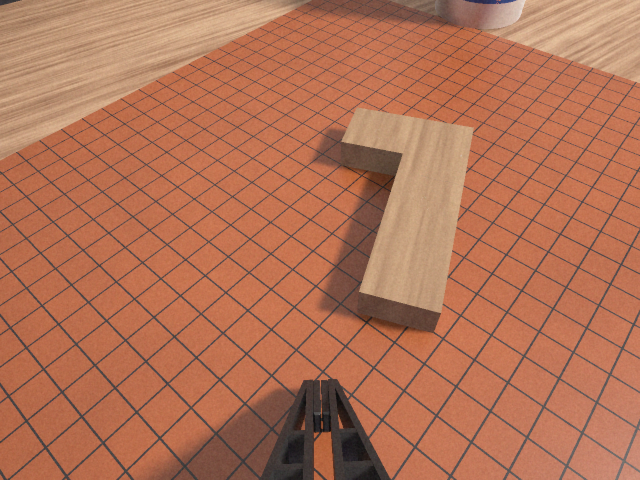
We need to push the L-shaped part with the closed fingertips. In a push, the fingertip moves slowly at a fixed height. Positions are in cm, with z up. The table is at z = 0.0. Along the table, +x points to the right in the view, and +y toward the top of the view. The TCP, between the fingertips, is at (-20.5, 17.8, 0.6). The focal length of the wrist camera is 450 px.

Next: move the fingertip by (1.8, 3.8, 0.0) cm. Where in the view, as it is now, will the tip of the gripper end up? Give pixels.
(374, 278)

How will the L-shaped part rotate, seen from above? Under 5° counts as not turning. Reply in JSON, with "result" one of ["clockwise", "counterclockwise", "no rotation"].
{"result": "no rotation"}
